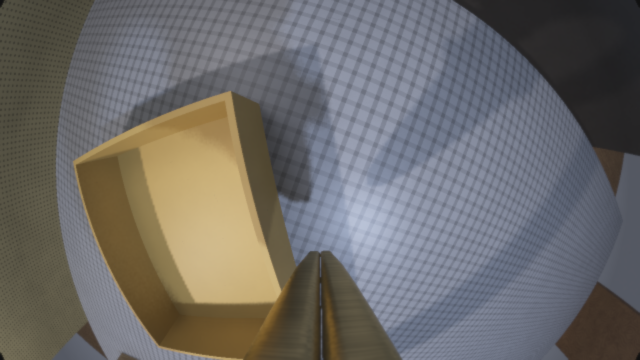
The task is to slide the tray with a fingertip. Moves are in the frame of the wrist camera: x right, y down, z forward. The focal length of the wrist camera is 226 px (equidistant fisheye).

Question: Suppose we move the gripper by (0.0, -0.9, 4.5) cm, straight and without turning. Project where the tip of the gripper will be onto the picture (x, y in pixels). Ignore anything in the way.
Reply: (319, 226)

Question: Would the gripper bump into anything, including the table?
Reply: No

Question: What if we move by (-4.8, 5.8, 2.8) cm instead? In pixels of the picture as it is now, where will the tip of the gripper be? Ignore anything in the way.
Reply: (259, 310)

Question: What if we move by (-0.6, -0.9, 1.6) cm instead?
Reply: (310, 237)

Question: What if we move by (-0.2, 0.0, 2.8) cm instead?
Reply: (317, 244)

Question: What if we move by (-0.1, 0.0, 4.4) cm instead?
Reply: (318, 239)

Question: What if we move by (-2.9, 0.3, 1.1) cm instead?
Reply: (273, 255)

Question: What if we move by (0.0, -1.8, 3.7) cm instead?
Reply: (320, 217)

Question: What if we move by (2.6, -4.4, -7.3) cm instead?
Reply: (424, 184)

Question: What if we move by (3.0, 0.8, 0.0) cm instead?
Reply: (370, 269)
